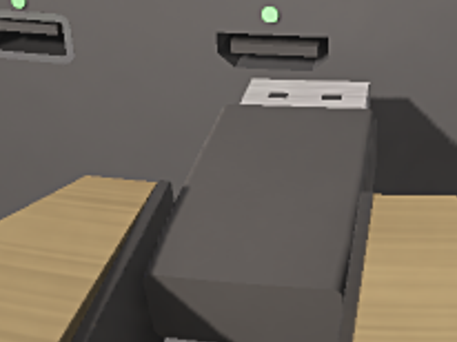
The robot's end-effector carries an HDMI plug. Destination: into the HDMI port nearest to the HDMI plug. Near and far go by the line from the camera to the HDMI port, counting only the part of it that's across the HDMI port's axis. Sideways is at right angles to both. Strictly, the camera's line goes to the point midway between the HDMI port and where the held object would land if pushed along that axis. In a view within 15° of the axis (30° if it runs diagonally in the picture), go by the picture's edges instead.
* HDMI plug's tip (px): (311, 96)
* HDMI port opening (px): (272, 52)
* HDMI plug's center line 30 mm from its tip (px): (263, 251)
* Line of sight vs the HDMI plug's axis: 29°
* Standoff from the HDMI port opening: 5.5 mm
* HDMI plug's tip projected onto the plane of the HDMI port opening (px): (317, 76)

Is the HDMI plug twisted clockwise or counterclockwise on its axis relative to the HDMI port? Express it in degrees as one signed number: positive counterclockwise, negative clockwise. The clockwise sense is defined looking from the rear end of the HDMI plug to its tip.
1

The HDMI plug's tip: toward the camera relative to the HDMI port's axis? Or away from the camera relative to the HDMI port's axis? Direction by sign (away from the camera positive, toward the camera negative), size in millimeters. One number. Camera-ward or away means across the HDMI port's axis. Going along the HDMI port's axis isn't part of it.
0.9
